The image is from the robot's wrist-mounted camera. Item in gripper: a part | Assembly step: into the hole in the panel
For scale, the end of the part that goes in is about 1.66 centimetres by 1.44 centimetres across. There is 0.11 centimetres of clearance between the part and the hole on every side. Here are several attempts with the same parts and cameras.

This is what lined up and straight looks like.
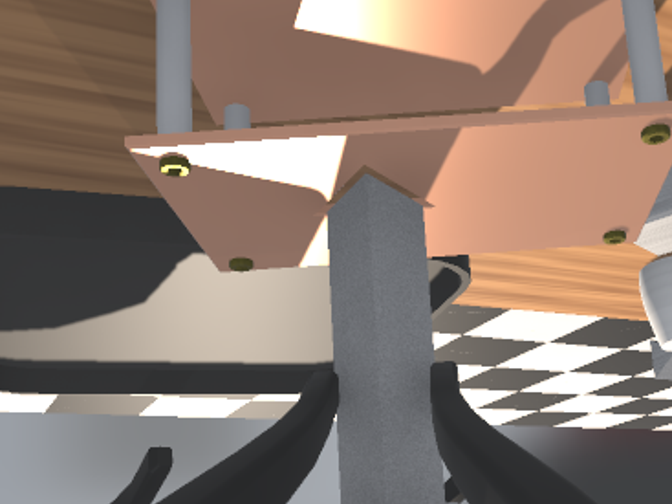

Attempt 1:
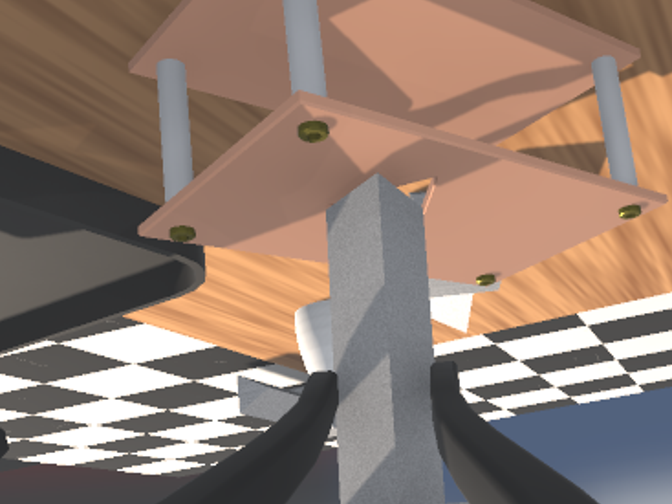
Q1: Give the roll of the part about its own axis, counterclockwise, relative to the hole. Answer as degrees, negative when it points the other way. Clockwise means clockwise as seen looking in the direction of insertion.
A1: 33.7
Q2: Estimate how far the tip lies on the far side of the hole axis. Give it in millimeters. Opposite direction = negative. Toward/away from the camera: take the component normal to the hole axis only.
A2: -8.5
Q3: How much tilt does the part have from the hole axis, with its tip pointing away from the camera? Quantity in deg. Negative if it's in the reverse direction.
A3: 0.9
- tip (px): (375, 197)
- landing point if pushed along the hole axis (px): (374, 185)

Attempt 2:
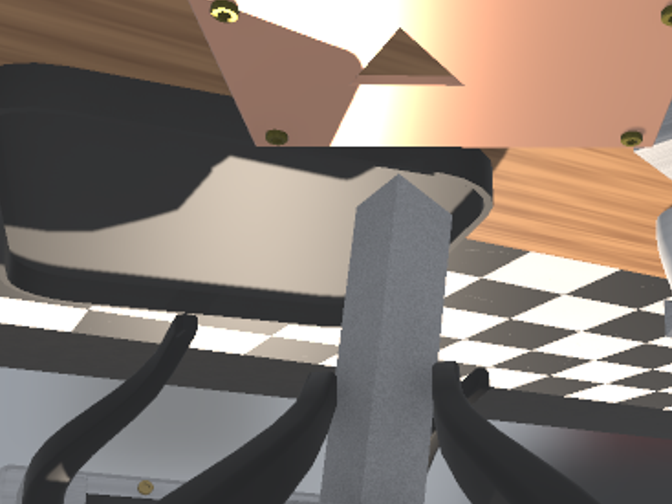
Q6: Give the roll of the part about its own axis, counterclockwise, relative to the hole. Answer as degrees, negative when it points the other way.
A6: 0.0
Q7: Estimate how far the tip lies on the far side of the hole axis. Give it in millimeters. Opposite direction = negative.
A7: -3.1
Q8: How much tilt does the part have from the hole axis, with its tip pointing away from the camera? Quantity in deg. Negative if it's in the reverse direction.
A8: 0.7
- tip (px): (402, 199)
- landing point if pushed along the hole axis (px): (404, 57)

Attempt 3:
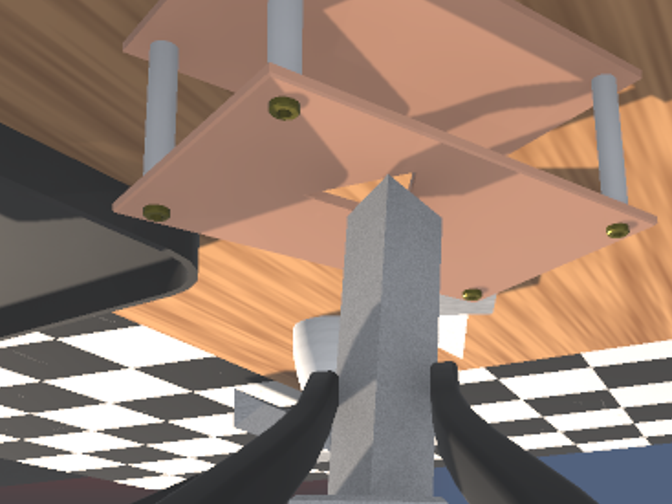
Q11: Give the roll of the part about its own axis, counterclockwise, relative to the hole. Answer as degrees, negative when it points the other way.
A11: 40.9
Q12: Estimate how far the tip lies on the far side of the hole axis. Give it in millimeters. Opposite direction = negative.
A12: -2.5
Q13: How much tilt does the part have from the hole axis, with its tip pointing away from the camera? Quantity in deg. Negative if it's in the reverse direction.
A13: 3.5
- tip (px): (392, 203)
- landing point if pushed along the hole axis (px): (392, 192)
